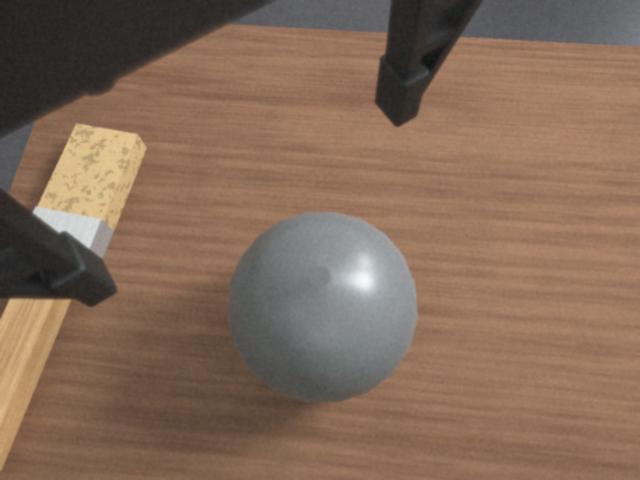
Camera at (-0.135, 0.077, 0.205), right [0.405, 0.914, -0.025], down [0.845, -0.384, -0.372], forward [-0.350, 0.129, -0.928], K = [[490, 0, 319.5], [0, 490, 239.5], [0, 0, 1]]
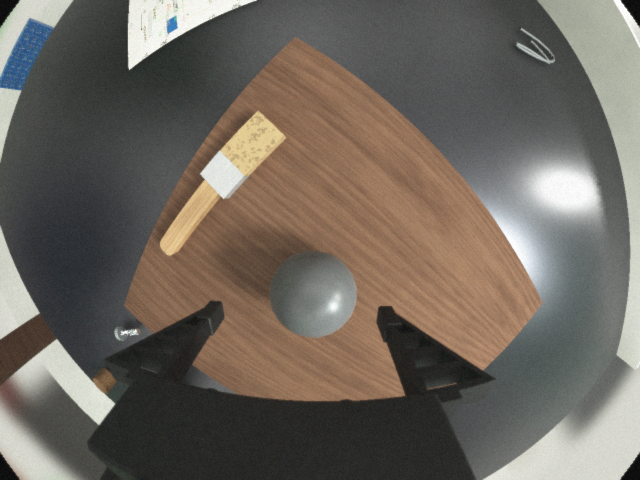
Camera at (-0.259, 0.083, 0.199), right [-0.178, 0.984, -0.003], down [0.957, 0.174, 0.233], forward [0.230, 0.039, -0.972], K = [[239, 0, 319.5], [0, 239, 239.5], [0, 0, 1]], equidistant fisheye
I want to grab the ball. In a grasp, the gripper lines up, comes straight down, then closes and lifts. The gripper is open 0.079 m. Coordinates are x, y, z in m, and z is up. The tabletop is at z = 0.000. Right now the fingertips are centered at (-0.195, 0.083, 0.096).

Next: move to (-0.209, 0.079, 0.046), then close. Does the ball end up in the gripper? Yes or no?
No
